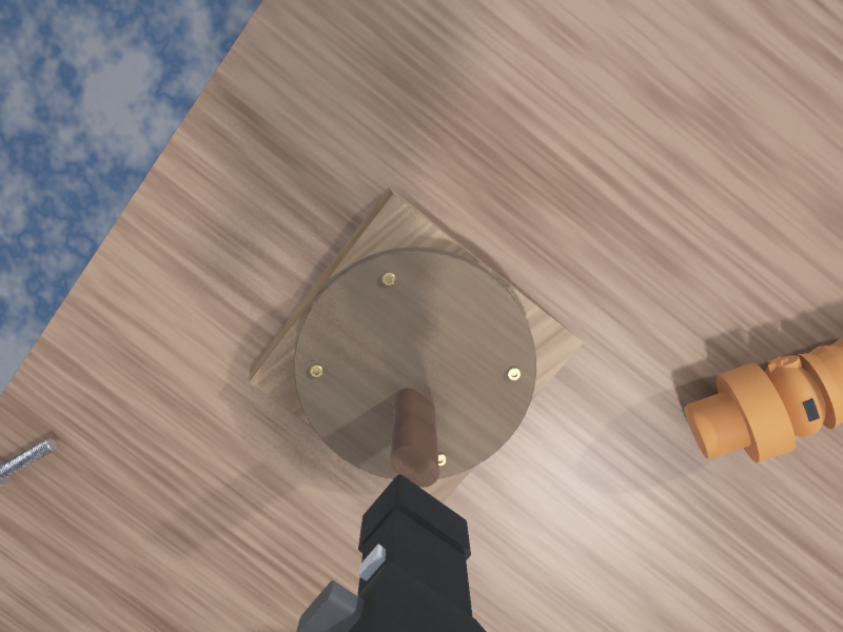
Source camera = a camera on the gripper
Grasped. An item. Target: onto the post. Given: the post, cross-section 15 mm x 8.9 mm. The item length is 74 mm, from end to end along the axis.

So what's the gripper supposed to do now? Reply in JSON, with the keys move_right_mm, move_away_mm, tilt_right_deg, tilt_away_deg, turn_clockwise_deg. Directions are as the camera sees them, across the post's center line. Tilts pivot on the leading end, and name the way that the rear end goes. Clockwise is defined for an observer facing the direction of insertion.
{"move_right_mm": 0.0, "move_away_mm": 0.0, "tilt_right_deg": 0, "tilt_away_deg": 0, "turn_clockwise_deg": 0}

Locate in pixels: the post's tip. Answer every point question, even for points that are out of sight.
[414, 466]

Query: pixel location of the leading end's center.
[414, 519]

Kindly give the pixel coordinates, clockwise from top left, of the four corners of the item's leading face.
[399, 472], [468, 521], [429, 565], [360, 517]

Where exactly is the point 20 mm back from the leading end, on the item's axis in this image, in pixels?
[414, 568]

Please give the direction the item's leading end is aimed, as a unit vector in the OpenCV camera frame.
[-0.01, -0.26, 0.97]

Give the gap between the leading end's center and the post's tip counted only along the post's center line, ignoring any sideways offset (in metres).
0.0278 m

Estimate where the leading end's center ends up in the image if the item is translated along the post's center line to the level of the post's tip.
[414, 466]

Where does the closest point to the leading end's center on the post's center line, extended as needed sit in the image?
[414, 519]
